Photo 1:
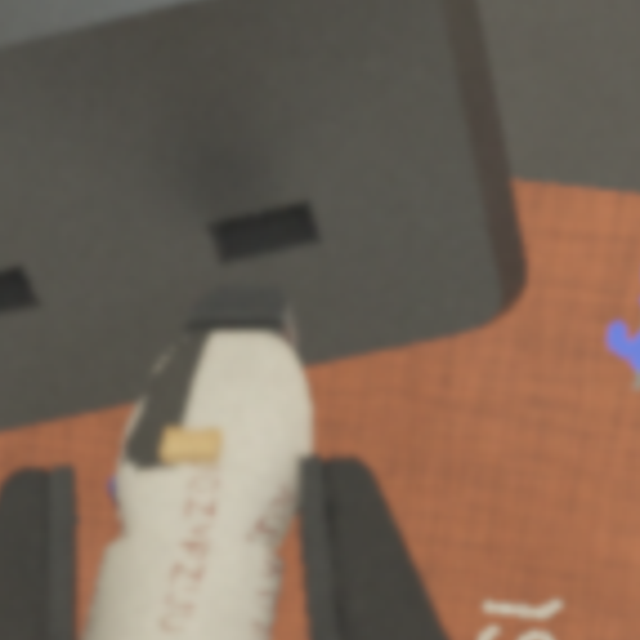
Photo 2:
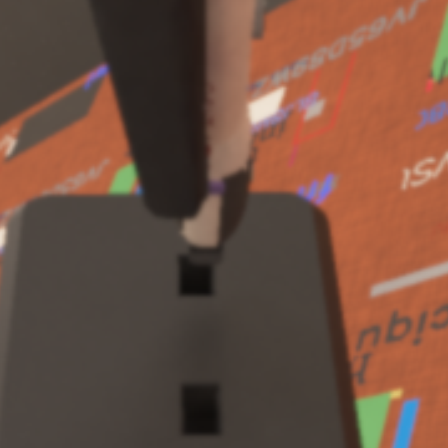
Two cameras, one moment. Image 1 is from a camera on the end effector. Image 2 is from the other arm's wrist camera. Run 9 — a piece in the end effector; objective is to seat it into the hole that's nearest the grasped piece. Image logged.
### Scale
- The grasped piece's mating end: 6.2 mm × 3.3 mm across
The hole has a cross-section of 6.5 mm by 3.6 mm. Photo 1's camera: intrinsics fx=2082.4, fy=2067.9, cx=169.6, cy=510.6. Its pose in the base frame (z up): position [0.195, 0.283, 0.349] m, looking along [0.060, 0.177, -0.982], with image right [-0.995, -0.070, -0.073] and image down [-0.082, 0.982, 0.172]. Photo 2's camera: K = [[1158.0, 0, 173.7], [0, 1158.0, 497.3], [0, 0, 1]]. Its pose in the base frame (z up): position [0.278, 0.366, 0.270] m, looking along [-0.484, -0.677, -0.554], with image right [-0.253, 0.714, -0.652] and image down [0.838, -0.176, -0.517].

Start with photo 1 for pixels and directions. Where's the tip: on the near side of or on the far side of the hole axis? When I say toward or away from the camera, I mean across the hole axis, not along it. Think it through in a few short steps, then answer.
Photo 1: tip at [249, 298], hole at [264, 233]
Photo 2: tip at [205, 248], hole at [196, 274]
Let g be the gap along the axis, d the offset away from photo 1's camera, and s the offset to the right in photo 1
s ≈ -1.4 mm
In photo 1 it looks 4.0 mm out along the axis: 0.68 g + 0.74 d + 0.01 s = 4.0
In photo 2 it looks 0.9 mm across the axis (right is positive): 0.99 d + 0.13 s = 0.9
Solving: g = 4.7 mm, d = 1.1 mm
Answer: Far side

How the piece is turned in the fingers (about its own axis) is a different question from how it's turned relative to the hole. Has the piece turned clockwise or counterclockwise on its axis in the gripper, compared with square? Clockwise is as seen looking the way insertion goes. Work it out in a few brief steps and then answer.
Across its tip, its midline runs from [218, 299] to [281, 297]
Square in the fingers, that would run from [217, 295] to [281, 302]
So it's rolled about 12° counterclockwise
Answer: Counterclockwise

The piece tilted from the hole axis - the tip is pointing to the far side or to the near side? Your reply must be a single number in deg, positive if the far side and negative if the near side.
-3

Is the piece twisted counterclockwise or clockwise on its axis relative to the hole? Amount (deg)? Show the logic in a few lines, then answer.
Across its tip, its midline runs from [218, 299] to [281, 297]
Matched to the hole, that would run from [218, 300] to [281, 297]
So it's rolled about 2° clockwise
Answer: Clockwise, 2 deg

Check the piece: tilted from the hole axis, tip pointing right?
Yes

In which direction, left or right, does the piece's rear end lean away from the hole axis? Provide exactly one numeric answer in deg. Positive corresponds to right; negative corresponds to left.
-13

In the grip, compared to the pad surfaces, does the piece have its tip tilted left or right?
Right
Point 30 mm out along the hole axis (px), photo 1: [301, 597]
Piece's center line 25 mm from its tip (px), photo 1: [179, 619]
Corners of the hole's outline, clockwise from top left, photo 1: [209, 224], [307, 202], [319, 242], [222, 263]
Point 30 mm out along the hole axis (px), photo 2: [199, 3]
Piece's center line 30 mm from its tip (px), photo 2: [216, 10]
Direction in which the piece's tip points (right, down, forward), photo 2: [0.00, 0.43, 0.90]
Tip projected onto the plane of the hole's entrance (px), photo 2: [205, 284]
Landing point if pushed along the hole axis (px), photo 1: [244, 248]

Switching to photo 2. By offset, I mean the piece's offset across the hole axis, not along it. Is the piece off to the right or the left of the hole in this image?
The right

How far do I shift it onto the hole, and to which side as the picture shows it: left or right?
0.9 mm to the left

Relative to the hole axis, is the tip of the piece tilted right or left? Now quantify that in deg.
Left, 1 deg

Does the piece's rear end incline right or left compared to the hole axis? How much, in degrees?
Right, 1 deg
